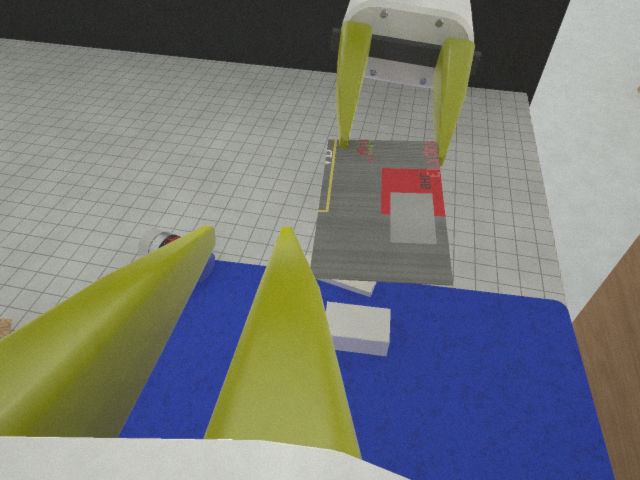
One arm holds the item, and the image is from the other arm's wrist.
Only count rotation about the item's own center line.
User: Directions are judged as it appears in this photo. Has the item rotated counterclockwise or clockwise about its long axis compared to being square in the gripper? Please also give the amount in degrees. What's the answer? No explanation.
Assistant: 7 degrees counterclockwise

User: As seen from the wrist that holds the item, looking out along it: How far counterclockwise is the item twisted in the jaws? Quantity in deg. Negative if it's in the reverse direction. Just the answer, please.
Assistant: -7
